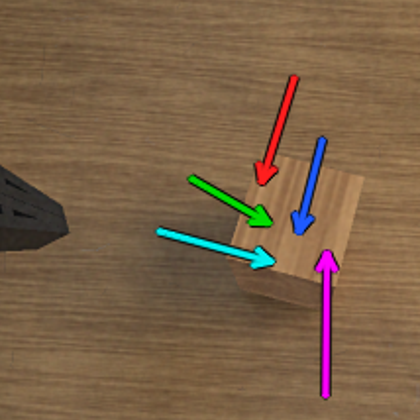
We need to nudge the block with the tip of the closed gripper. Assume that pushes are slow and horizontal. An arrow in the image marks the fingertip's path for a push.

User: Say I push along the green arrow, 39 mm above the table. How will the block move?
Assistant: It slides along with almost no turn.
